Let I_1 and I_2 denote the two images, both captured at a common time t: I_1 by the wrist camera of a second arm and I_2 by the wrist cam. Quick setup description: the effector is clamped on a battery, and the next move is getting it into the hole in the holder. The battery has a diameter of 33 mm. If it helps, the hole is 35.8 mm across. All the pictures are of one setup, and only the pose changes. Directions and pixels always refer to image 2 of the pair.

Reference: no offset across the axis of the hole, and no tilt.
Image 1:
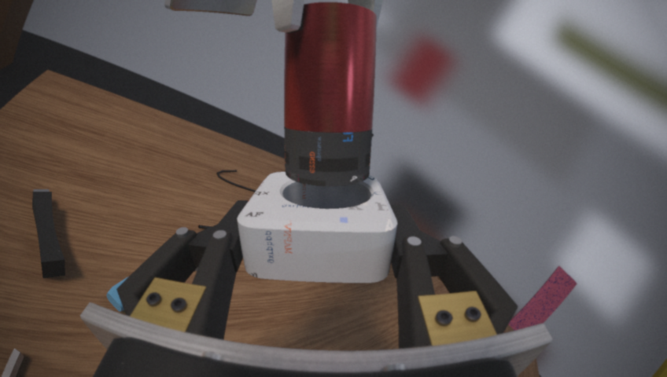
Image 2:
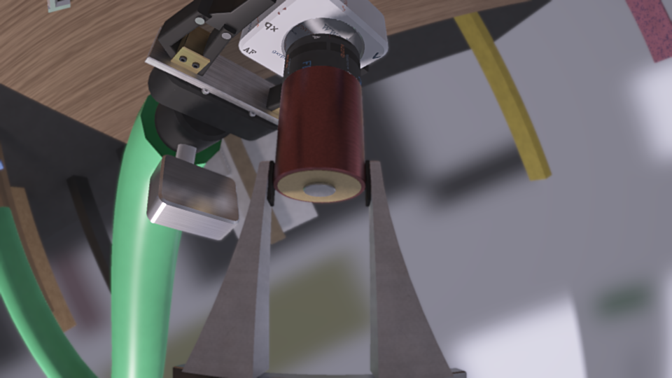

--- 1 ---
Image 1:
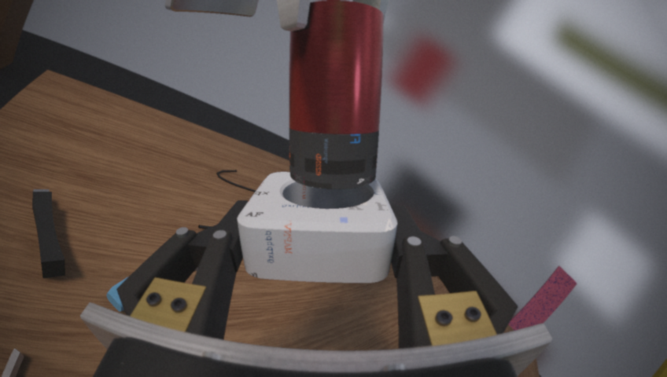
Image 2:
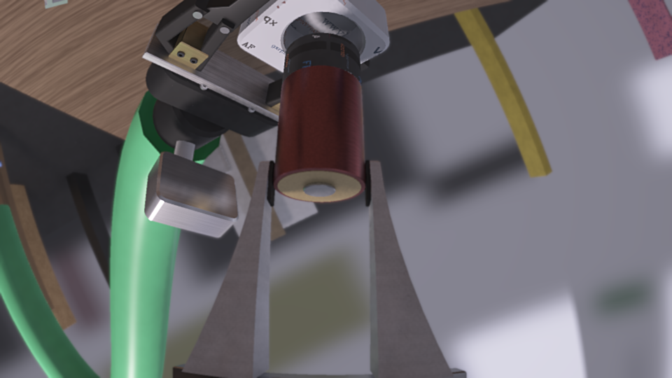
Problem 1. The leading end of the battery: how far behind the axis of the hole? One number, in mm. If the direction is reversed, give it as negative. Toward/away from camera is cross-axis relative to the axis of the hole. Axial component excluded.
3.1
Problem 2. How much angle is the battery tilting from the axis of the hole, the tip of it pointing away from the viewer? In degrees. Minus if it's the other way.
0
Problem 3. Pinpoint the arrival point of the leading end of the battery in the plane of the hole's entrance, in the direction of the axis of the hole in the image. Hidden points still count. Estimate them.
(322, 48)

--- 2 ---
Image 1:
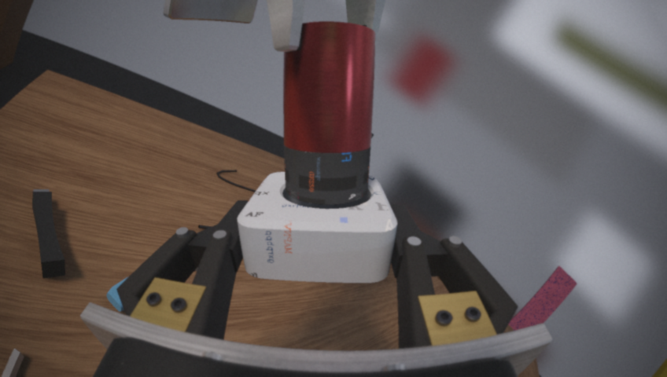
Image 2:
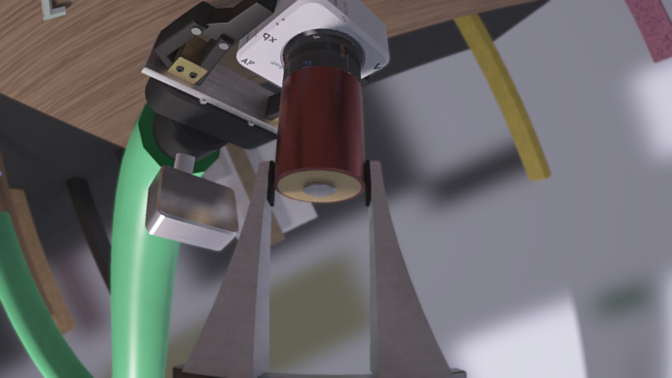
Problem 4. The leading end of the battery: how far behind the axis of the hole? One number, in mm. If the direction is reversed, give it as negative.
-0.2
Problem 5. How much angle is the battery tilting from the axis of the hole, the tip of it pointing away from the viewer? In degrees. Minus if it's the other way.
0
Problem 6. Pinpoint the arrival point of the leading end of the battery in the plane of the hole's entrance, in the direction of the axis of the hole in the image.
(322, 59)

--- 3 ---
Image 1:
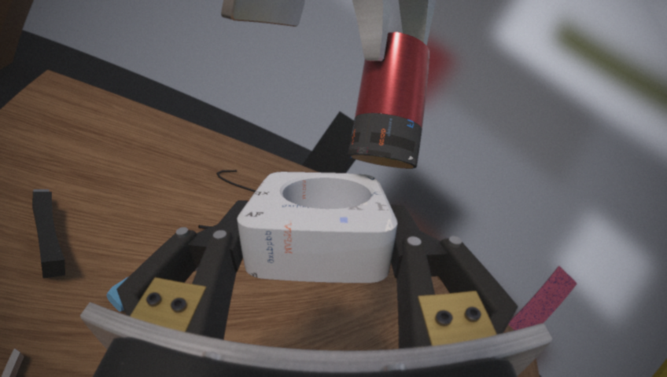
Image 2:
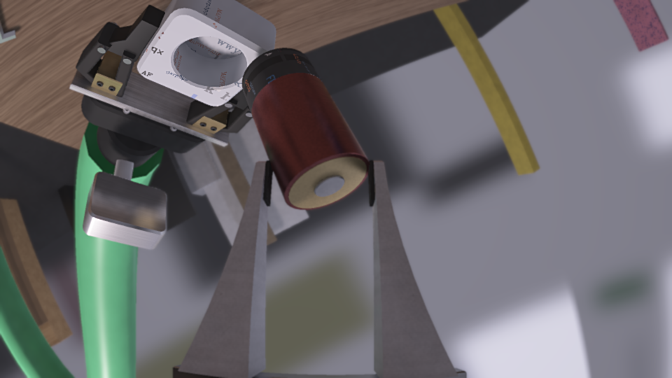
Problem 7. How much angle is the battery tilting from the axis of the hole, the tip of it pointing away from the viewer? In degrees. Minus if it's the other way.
14
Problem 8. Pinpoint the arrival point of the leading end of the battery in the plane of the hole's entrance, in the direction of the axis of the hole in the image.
(277, 66)

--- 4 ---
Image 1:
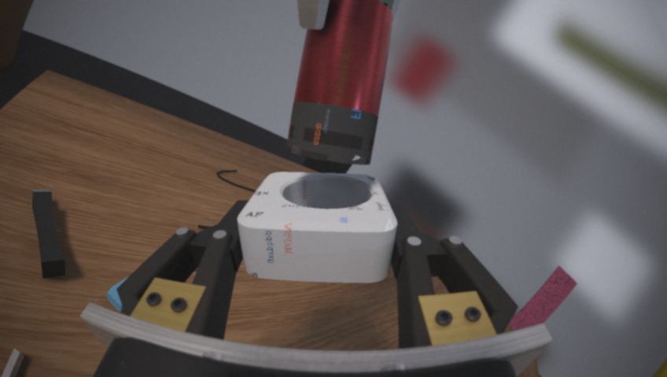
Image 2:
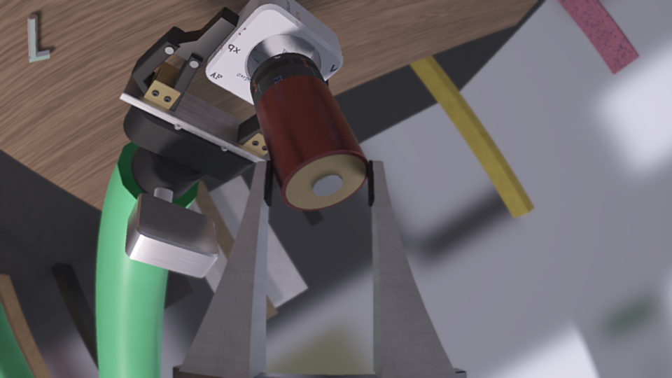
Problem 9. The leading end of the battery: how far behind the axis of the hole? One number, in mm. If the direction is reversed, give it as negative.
-0.3
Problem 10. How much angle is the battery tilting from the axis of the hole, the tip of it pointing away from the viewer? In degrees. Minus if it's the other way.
1
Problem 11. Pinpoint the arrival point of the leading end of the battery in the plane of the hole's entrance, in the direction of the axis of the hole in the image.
(284, 66)
